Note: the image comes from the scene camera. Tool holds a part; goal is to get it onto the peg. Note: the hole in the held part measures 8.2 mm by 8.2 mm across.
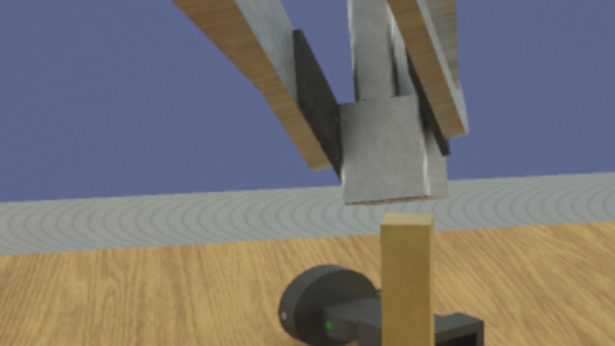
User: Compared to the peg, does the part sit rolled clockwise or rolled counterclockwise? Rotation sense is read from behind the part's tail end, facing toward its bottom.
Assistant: clockwise
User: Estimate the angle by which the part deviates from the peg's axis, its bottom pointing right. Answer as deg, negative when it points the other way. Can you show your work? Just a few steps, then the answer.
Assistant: Bottom at (397, 201)
20 mm back along its center line: (386, 66)
If it were straight, that would be at (395, 65)
The difference has a component of 9.8 px left
At about 6.85 px/mm, that's 9.8 / 6.85 = 1.4 mm
Its tail end leans asin(1.4 / 20) = 4° that way, so its bottom points right
Answer: +4
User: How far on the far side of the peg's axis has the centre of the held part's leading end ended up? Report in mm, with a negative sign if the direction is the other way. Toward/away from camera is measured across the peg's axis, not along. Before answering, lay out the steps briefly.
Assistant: Bottom at (397, 201), peg at (407, 218)
Gap along the axis ≈ 5.2 mm
Pushed straight on, it lands at (397, 235)
Its miss has a component of 16.9 px to the near side
Scale that way ≈ 1.53 px/mm
Offset = 16.9 / 1.53 = 11.0 mm
Answer: -11.0
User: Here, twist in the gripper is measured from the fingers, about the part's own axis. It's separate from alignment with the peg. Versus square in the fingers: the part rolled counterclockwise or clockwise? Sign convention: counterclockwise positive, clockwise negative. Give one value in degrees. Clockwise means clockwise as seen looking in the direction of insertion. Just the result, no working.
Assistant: -6
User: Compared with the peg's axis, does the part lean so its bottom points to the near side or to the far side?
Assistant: near side
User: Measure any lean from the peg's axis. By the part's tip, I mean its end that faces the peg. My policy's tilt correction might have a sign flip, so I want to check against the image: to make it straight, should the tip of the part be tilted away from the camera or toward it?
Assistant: The tip should be tilted away from the camera.
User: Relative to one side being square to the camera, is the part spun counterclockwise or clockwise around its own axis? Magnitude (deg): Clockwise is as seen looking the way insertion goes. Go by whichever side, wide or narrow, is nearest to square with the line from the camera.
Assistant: clockwise, 15°
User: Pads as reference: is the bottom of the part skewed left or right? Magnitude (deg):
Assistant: left, 8°
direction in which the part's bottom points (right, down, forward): [0.08, 1.00, 0.04]
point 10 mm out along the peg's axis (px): (407, 156)
